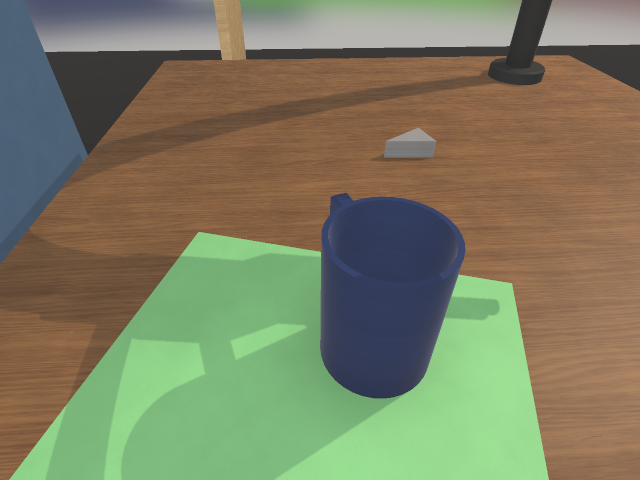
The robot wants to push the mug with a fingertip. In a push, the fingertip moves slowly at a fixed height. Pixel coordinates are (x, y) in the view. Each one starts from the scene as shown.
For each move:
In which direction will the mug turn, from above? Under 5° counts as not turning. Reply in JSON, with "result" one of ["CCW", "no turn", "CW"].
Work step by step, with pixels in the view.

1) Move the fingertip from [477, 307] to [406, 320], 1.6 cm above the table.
Center of mass: [375, 298]
Looking along the push, its line passes 0.1 cm left of the center of mass.
That leaves almost no lever to turn it.
Answer: {"result": "no turn"}

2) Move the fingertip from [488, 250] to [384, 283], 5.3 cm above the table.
Center of mass: [375, 298]
Looking along the push, its line passes 0.1 cm right of the center of mass.
That leaves almost no lever to turn it.
Answer: {"result": "no turn"}

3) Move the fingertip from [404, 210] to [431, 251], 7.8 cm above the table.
Center of mass: [375, 298]
Looking along the push, its line passes 2.8 cm left of the center of mass.
Pushing on the left turns it clockwise.
Answer: {"result": "CW"}
